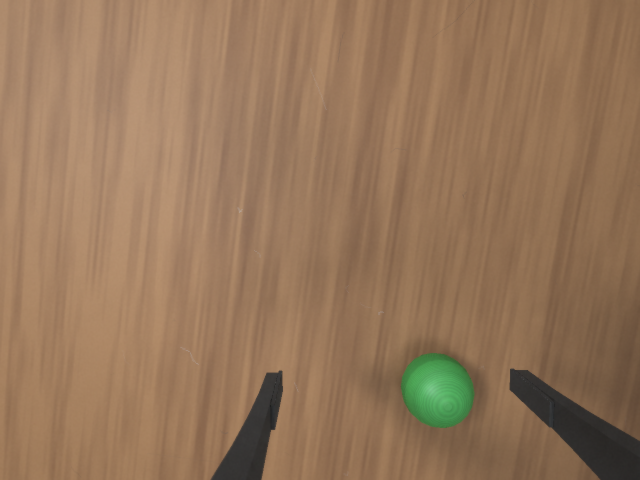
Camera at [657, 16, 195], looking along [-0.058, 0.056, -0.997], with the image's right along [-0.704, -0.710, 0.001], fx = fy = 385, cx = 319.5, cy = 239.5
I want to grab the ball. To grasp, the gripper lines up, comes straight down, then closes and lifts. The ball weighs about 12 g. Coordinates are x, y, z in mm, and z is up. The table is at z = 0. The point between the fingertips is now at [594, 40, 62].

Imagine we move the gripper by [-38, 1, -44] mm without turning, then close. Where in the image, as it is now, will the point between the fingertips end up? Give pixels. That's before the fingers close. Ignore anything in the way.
[431, 393]

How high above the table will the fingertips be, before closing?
18 mm

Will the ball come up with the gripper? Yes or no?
Yes

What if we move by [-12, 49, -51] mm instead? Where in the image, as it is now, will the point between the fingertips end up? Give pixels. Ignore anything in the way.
[322, 418]

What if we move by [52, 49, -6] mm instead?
[201, 365]
